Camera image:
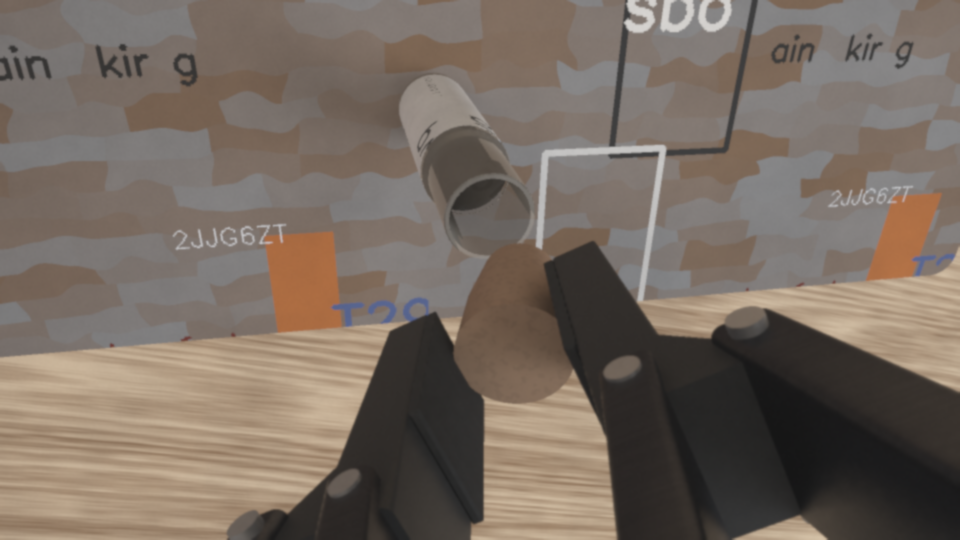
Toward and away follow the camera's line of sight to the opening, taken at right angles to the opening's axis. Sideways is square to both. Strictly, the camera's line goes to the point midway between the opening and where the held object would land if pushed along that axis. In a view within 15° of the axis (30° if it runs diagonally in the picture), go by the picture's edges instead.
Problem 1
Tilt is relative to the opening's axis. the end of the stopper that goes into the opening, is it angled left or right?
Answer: right

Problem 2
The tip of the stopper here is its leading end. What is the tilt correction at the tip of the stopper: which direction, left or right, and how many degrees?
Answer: Left, 14.7°

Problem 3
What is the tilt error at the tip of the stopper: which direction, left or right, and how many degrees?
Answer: Right, 14.7°
